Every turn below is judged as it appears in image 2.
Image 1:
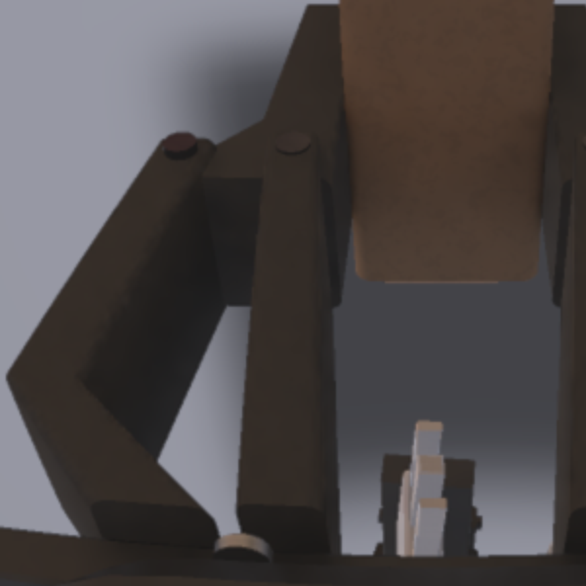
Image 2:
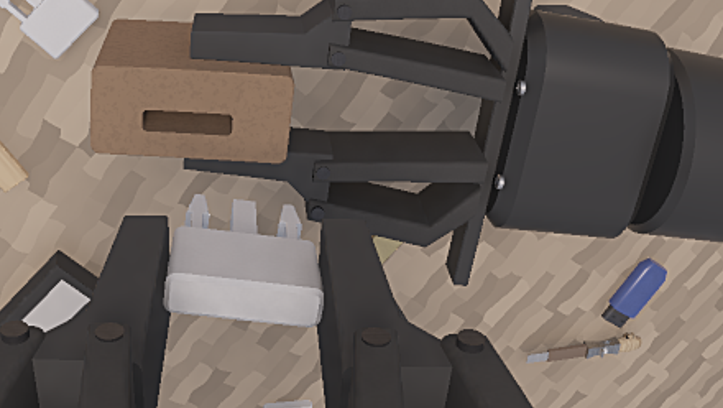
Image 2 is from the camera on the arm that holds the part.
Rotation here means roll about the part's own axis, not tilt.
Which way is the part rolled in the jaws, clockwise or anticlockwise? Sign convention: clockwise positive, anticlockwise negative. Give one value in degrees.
6

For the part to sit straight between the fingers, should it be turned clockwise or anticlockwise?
Anticlockwise
